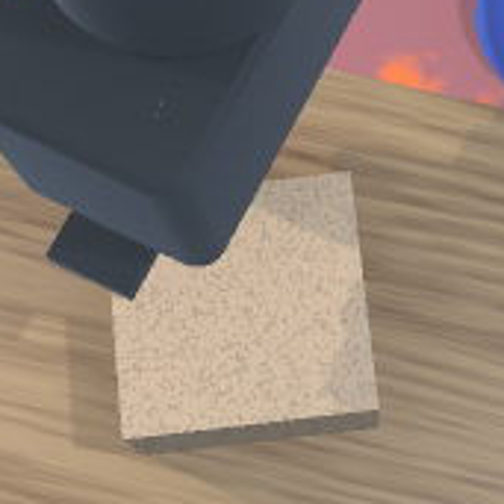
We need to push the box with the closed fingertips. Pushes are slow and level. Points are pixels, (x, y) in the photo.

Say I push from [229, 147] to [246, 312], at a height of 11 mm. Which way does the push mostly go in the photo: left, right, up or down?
down

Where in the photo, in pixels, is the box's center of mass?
[245, 317]

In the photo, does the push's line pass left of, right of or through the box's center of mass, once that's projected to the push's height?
Through it

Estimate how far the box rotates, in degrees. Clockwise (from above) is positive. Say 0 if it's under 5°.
0
